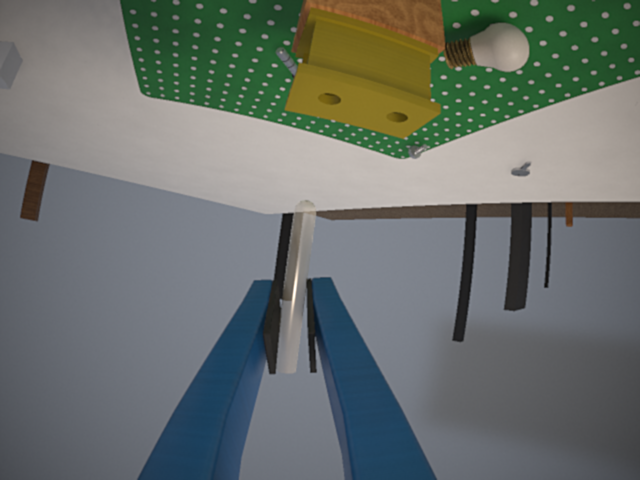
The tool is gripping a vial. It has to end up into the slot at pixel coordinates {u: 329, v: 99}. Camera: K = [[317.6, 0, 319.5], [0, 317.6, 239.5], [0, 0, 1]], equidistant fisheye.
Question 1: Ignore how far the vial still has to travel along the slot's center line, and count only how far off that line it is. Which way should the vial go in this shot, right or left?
It should go right.

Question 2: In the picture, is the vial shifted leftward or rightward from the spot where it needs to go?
It's shifted leftward.

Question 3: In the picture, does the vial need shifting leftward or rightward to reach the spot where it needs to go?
It needs shifting rightward.

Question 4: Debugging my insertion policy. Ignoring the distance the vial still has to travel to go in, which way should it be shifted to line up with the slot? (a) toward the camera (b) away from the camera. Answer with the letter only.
a

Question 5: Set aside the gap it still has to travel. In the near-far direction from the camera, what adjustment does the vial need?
Move it nearer the camera.

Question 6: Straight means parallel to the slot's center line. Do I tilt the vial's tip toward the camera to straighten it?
Yes.
